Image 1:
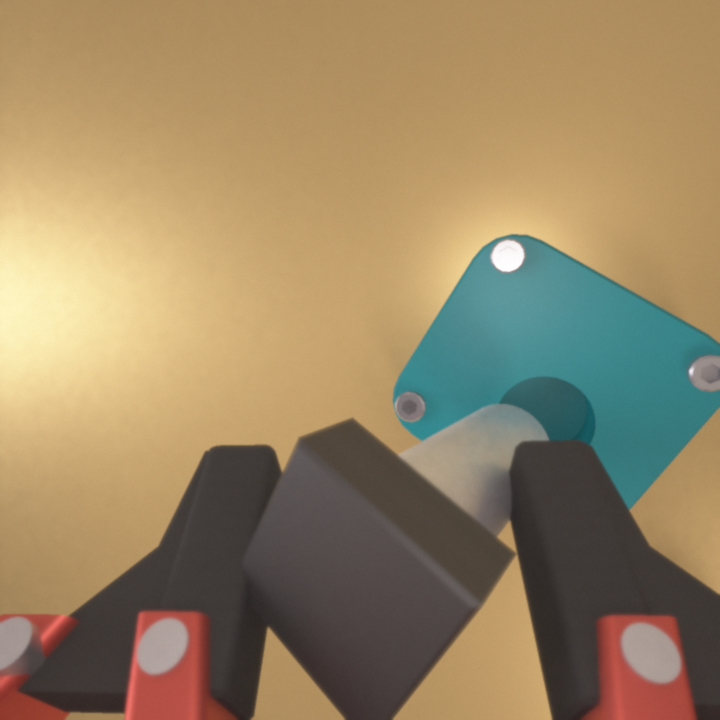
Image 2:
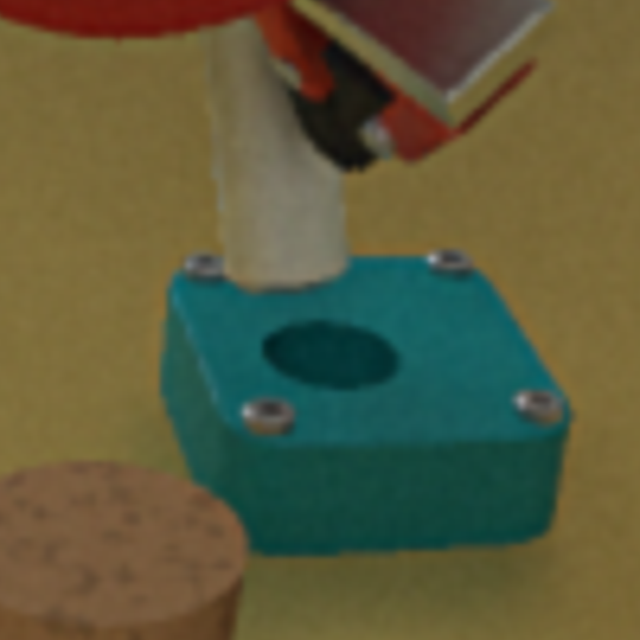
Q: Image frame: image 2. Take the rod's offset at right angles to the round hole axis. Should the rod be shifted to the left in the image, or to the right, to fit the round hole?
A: It should be shifted to the right.
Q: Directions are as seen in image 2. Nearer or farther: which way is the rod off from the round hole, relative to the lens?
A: Farther
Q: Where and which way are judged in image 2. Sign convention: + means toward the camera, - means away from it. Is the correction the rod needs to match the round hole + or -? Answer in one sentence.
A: The correction is +.
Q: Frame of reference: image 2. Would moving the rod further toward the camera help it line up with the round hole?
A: Yes
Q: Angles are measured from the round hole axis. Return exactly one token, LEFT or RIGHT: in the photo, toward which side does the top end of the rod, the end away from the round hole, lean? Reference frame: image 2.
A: LEFT
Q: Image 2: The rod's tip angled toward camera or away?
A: toward
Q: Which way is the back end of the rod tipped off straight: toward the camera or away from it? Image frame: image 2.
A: The back end is tipped away from the camera.
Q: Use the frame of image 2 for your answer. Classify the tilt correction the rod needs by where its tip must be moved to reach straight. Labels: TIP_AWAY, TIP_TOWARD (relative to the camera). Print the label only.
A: TIP_AWAY
